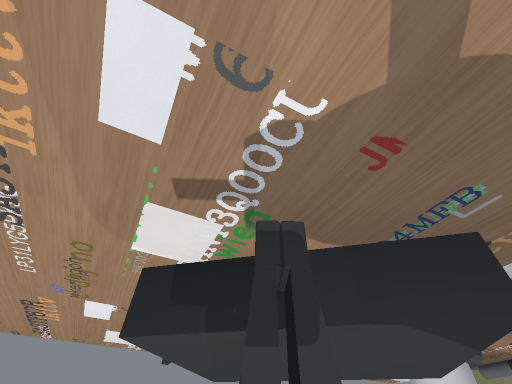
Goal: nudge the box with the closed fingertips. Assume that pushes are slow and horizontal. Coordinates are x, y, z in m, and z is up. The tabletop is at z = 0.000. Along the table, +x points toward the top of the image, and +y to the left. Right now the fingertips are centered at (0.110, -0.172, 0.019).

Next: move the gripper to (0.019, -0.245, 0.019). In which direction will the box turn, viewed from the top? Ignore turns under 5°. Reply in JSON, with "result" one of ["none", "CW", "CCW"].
{"result": "CW"}

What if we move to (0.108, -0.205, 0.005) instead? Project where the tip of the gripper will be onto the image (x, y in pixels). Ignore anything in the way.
(346, 212)

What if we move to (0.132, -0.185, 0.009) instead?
(313, 182)
